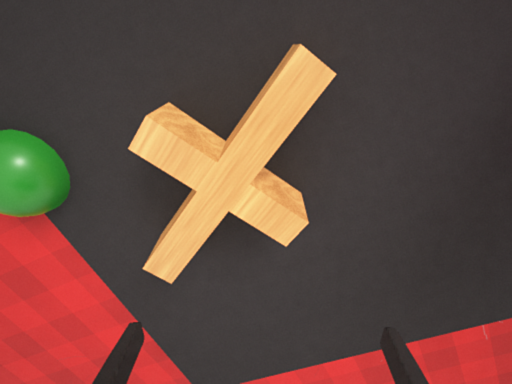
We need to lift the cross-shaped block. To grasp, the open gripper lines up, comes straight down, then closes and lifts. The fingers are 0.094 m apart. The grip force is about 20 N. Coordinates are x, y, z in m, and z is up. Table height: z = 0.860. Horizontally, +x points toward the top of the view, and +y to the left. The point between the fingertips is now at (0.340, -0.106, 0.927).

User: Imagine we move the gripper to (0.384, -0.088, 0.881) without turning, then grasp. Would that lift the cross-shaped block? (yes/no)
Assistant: yes

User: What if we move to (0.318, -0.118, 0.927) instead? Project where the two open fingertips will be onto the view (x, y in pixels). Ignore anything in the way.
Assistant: (179, 366) and (400, 371)

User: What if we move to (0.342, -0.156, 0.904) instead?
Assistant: (268, 285) and (475, 289)

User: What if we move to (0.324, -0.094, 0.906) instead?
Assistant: (139, 313) and (333, 317)
